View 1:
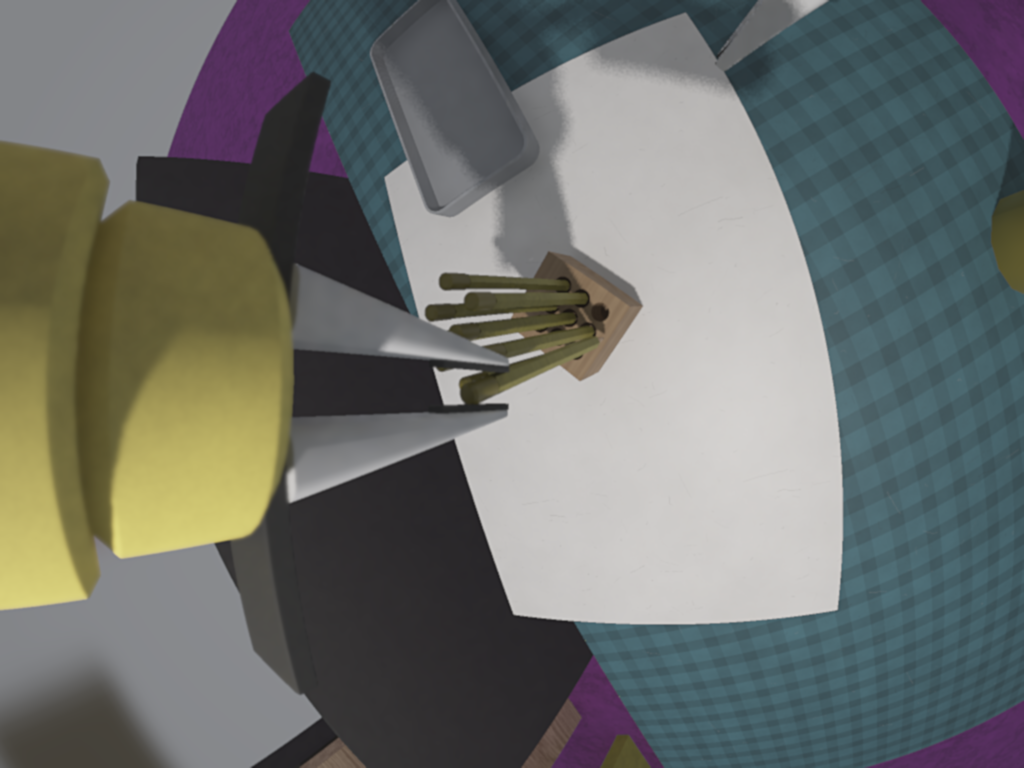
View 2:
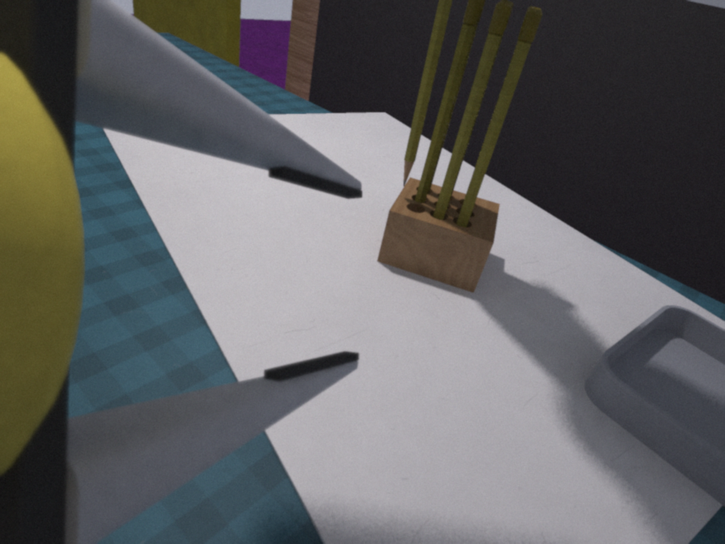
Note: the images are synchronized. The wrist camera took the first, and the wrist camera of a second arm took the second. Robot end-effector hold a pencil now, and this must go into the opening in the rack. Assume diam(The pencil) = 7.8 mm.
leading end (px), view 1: [603, 338]
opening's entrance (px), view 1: [600, 312]
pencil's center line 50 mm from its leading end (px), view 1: [573, 350]
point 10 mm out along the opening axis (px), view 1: [595, 312]
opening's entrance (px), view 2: [415, 208]
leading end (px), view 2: [403, 186]
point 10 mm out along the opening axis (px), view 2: [419, 194]
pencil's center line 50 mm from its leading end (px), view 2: [420, 110]
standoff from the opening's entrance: 7.5 mm
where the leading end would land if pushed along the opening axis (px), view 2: [401, 196]
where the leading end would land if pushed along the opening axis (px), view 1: [606, 337]
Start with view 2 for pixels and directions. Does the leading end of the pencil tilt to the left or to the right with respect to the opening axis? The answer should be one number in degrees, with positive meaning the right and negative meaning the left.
1
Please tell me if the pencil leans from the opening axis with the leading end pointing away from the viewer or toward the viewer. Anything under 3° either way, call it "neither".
neither
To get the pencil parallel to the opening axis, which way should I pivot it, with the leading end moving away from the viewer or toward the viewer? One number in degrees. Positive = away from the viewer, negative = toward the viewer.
2
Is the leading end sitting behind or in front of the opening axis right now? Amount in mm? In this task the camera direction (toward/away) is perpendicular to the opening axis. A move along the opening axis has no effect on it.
behind, 12.1 mm
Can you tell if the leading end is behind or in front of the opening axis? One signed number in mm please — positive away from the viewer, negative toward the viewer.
12.1
